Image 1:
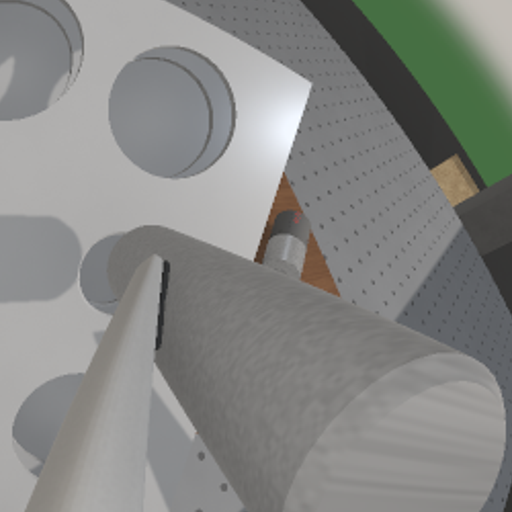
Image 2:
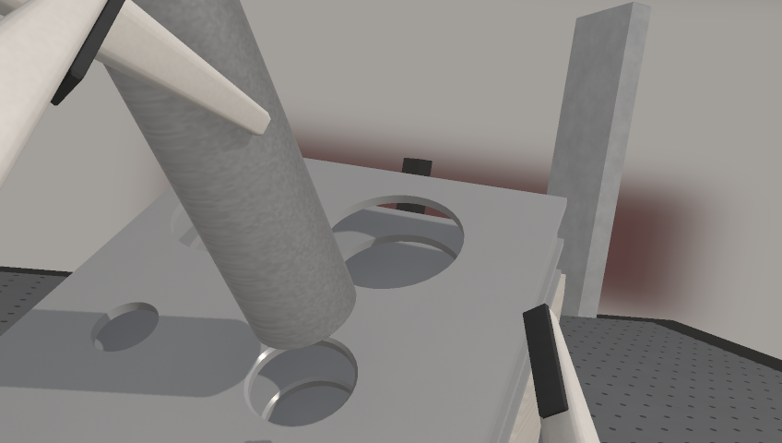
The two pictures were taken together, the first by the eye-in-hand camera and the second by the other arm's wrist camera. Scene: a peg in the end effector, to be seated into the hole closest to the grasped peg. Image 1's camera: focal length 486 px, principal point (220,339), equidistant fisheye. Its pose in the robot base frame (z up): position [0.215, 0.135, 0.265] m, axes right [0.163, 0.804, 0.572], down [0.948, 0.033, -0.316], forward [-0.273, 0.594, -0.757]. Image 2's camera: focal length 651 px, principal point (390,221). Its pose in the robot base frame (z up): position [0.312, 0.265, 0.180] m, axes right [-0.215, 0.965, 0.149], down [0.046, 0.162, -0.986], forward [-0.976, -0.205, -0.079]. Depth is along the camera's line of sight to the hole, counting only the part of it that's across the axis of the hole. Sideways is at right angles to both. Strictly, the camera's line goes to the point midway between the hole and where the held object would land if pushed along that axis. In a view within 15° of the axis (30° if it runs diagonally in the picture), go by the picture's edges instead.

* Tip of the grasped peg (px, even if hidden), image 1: (150,268)
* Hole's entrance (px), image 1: (120,275)
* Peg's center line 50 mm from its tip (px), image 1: (191,303)
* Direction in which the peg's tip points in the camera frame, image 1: [-0.33, -0.30, 0.89]
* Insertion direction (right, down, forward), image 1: [-0.48, -0.29, 0.83]
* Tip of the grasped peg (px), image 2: (306,312)
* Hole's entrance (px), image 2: (301,377)
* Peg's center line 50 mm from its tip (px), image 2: (233,160)
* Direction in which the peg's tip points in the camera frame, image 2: [0.25, 0.77, 0.58]
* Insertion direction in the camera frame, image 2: [0.10, 0.79, 0.61]
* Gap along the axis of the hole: 20.4 mm
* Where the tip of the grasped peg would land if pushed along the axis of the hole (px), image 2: (318,361)
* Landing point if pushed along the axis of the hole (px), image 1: (130,259)
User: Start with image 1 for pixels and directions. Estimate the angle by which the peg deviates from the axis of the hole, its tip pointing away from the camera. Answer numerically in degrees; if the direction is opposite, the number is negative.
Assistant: 8
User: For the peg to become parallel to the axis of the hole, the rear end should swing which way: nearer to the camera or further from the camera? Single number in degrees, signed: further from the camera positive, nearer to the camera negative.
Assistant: 8
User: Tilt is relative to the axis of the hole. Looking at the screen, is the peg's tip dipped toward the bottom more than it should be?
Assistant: No
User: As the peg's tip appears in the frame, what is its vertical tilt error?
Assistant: Tip tilted up
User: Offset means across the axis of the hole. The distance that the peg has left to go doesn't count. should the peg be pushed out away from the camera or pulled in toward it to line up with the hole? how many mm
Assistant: pulled in toward the camera, 0.9 mm
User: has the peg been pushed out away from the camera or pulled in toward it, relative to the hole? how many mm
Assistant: pushed out away from the camera, 0.9 mm
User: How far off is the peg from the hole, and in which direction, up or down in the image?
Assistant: 7.1 mm up
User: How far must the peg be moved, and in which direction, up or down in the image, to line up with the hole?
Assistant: 7.1 mm down
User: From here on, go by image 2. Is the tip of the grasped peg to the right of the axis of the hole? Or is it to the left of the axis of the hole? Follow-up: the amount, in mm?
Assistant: Right, 6.0 mm
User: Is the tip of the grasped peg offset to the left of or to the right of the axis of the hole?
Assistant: Right
